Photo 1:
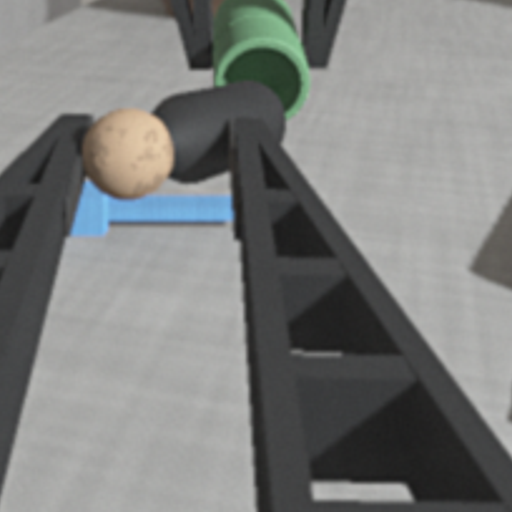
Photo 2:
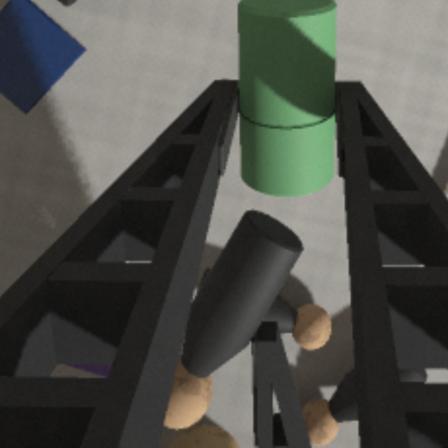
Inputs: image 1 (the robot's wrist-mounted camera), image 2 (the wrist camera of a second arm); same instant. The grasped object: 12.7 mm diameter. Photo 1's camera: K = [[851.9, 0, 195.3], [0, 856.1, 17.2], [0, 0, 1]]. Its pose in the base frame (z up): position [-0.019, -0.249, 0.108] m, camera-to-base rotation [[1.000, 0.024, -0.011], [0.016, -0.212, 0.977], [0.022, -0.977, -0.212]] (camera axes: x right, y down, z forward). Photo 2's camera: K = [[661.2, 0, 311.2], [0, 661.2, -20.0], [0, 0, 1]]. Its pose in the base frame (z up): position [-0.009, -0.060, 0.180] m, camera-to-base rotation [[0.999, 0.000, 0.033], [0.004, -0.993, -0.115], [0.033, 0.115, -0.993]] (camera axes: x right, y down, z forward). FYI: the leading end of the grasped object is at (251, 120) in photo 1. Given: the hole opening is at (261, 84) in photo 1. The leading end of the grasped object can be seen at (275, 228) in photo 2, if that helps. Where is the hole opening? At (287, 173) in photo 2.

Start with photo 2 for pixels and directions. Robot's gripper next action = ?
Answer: Tilt the grasped object's rear end 31° right and 15° away from the camera, pivoting on its leading end. Shift the grasped object 2.2 mm right and 1.4 mm toward the camera. Then slide it straight in.
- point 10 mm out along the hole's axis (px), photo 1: (265, 108)
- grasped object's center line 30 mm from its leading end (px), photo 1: (142, 149)
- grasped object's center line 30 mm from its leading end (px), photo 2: (190, 374)
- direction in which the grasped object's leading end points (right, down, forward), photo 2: [0.51, -0.86, 0.07]
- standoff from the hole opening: 11.8 mm
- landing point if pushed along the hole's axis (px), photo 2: (274, 169)
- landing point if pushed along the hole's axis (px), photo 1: (248, 91)
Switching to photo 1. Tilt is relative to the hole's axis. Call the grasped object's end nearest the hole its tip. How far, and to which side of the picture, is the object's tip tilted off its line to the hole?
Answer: 28° to the right
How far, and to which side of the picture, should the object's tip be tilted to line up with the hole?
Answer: 28° to the left
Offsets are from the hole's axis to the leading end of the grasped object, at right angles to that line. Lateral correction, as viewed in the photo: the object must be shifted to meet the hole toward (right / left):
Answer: Right
